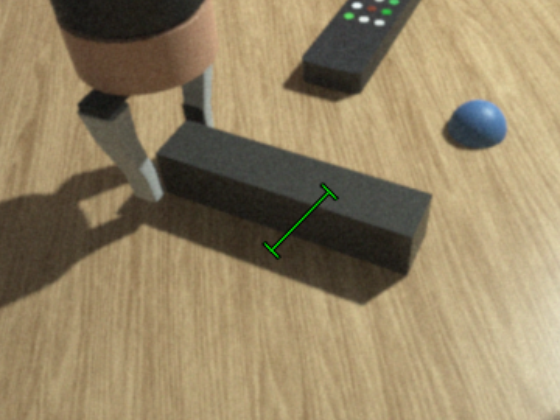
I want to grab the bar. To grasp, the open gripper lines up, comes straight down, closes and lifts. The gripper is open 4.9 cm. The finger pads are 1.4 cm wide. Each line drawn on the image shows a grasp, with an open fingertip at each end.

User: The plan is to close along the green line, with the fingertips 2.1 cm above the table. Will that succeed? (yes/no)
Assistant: no
